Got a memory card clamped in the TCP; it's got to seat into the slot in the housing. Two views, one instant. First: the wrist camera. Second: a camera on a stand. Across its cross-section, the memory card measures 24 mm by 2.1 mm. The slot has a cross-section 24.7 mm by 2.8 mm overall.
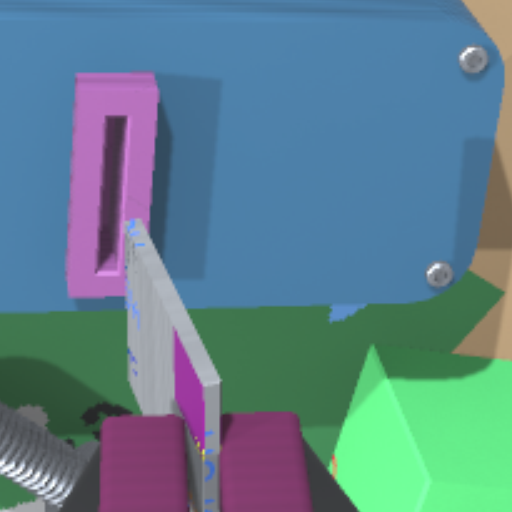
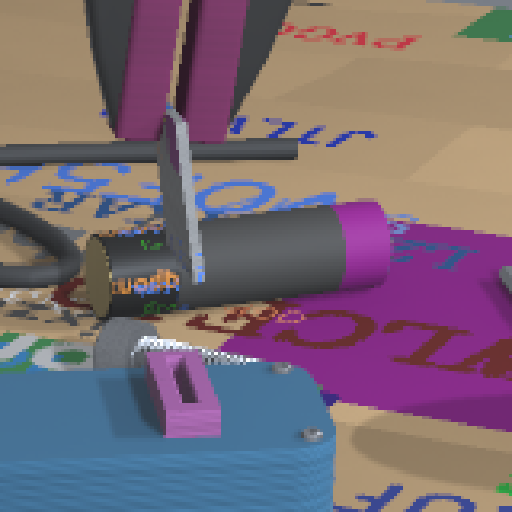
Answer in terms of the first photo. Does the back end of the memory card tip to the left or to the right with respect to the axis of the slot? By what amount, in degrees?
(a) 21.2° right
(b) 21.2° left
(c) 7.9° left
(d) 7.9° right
d
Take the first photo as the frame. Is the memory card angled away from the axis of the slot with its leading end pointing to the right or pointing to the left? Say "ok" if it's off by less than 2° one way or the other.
Left
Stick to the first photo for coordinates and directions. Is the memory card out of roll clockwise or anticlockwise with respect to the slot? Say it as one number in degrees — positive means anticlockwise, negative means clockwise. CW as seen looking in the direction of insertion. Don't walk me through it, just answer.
5.1
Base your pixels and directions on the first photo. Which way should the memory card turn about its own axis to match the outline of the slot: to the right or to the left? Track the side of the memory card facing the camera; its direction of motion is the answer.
Right
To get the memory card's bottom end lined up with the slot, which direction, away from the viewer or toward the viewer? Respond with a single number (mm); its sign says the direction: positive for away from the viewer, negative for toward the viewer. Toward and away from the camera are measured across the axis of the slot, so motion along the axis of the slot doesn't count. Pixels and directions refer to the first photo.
-0.1
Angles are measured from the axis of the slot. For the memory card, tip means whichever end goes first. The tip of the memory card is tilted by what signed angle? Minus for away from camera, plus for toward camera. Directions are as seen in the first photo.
+2.0°
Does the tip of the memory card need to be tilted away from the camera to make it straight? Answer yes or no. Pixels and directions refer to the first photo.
yes
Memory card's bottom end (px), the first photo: (134, 300)
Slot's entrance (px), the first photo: (112, 197)
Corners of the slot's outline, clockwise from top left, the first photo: (107, 118), (127, 118), (117, 272), (98, 273)
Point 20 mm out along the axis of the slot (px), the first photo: (129, 279)
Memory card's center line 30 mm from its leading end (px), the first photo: (206, 461)
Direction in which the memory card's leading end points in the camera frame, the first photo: [-0.27, -0.39, 0.88]
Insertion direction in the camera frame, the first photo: [-0.13, -0.39, 0.91]
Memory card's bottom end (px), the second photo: (185, 263)
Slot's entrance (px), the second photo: (182, 379)
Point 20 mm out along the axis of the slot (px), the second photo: (185, 284)
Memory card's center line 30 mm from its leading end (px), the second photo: (168, 116)
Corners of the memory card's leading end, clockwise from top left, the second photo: (167, 245), (177, 243), (205, 281), (194, 283)
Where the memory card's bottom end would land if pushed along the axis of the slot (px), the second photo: (182, 379)
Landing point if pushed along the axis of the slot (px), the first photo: (113, 198)
